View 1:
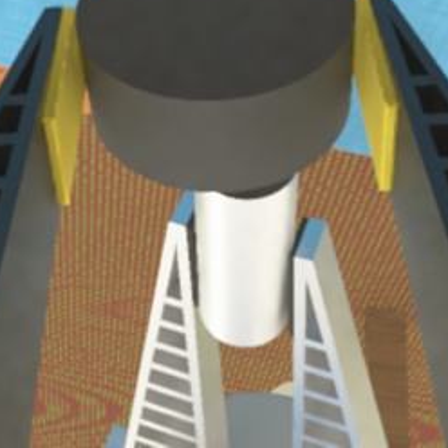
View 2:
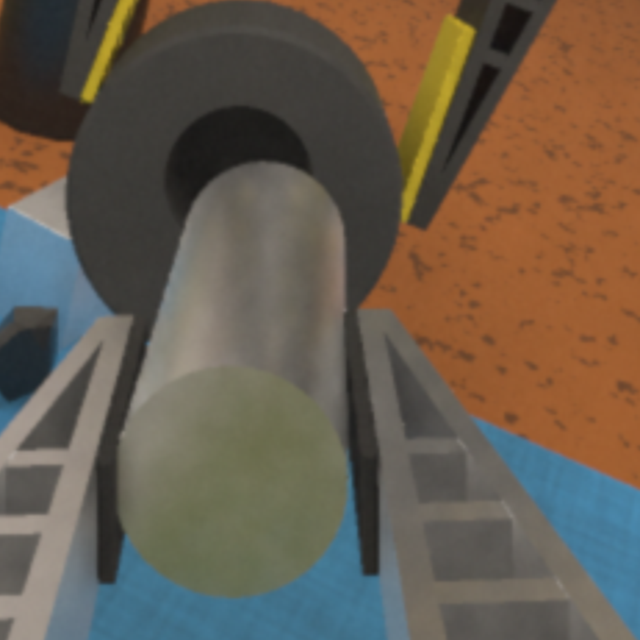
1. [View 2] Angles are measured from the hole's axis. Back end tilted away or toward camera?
away
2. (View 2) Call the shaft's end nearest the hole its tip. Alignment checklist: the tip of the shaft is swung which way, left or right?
right
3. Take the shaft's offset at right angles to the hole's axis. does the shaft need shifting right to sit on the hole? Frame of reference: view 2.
no
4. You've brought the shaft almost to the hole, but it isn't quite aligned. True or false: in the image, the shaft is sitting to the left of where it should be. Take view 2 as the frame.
False
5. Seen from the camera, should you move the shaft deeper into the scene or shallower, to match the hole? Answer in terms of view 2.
Shallower
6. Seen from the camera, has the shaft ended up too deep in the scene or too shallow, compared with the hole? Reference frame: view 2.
Too deep
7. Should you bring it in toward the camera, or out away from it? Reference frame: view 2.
In toward the camera
